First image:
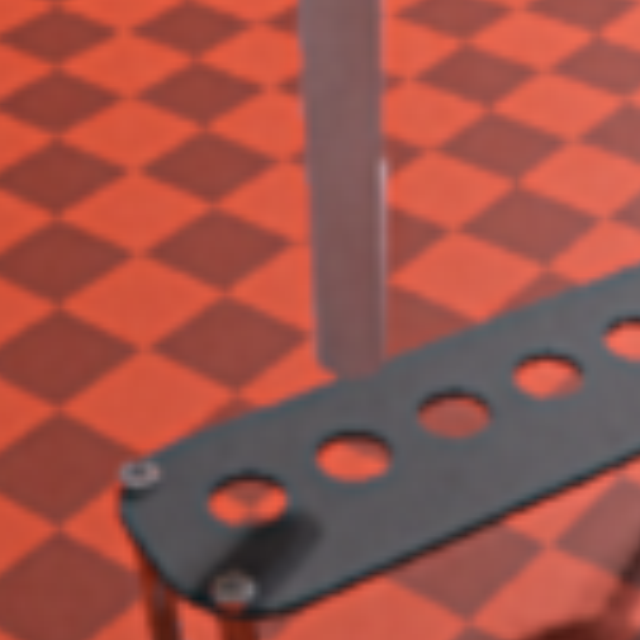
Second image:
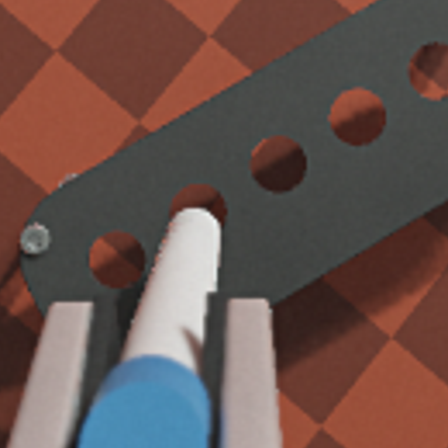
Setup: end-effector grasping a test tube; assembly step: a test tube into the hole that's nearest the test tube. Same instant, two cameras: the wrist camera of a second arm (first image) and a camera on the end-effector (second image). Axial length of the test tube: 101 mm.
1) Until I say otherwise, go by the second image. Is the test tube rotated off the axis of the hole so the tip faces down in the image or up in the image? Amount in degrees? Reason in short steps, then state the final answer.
Tip at x=193, y=236
50 mm back along its center line: x=176, y=309
If it were straight, that would be at x=170, y=333
The difference has a component of 23.8 px up in the image
At about 8.25 px/mm, that's 23.8 / 8.25 = 2.9 mm
Its rear end leans asin(2.9 / 50) = 3° that way, so its tip points down in the image
Answer: down, 3°
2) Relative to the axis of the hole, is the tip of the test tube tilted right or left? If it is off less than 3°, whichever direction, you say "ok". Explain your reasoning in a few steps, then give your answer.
Tip at x=193, y=236
50 mm back along its center line: x=176, y=309
If it were straight, that would be at x=170, y=333
The difference has a component of 5.4 px right
At about 7.97 px/mm, that's 5.4 / 7.97 = 0.7 mm
Its rear end leans asin(0.7 / 50) = 1° that way, so its tip points left
Answer: ok
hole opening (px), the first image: x=354, y=454
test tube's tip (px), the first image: x=350, y=360
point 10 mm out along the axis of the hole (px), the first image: x=351, y=393
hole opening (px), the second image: x=198, y=212
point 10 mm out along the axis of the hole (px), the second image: x=194, y=226
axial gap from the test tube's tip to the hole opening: 15.4 mm
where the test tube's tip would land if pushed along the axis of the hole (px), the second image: x=198, y=214
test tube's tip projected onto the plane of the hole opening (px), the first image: x=354, y=456
